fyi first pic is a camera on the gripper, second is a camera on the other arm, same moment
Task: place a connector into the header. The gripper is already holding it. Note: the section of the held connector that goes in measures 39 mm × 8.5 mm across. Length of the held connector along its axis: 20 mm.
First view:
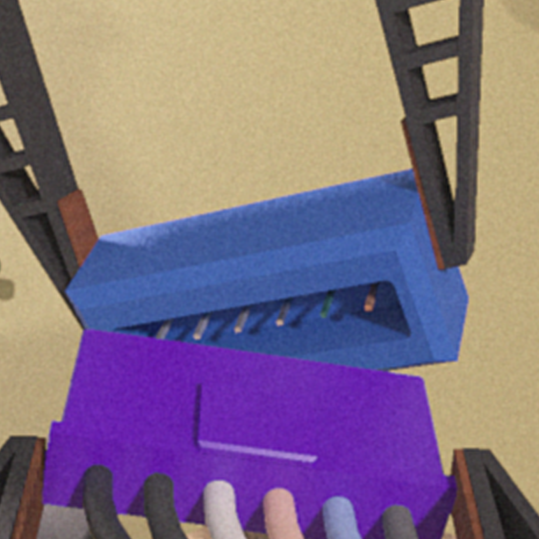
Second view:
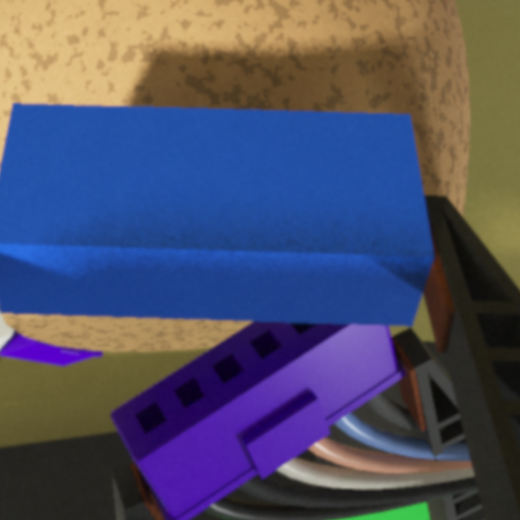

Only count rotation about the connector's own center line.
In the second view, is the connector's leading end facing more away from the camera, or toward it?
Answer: Toward
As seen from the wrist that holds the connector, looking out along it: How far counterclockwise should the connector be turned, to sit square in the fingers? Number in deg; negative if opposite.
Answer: 8
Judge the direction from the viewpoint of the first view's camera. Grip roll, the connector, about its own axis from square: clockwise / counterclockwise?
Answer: Clockwise
